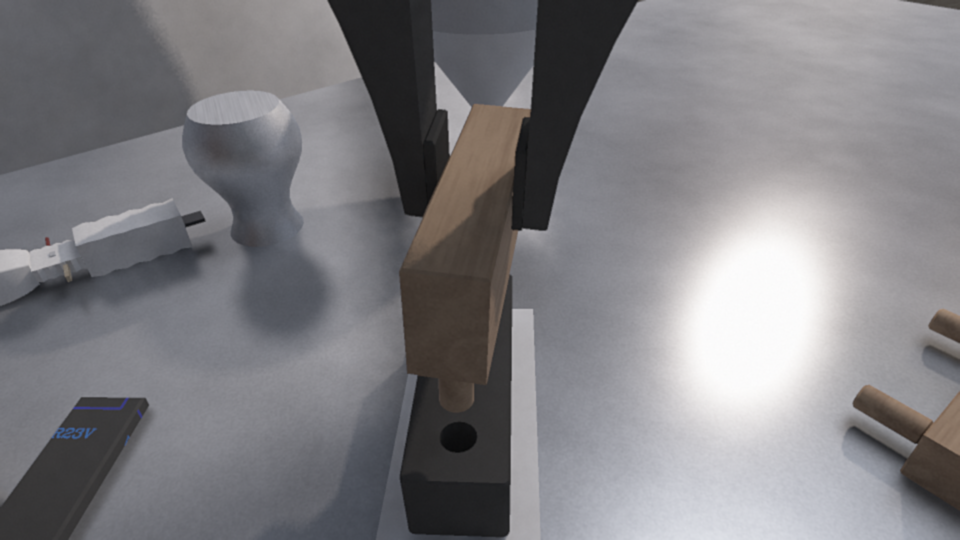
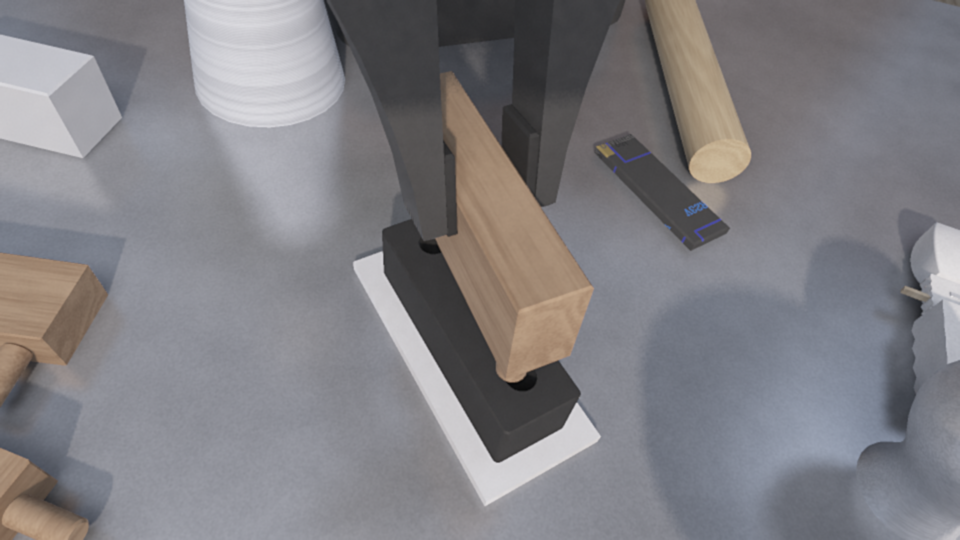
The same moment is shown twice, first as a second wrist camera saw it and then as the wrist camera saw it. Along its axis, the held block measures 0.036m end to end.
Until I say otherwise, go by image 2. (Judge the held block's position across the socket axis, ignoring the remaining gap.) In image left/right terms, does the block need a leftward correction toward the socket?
No

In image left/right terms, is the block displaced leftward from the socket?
Yes

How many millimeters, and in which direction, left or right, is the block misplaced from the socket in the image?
1.2 mm, left

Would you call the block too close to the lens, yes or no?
Yes

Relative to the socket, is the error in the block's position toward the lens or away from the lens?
Toward the lens

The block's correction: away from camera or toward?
Away from the camera.

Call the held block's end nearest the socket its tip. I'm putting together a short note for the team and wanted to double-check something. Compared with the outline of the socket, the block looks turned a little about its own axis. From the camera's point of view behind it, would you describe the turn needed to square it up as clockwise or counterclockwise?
Counterclockwise

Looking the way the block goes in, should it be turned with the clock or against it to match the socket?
Against it

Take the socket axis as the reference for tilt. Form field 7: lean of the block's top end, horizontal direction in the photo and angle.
Left, 3°

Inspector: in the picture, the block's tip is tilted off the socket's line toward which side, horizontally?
Right
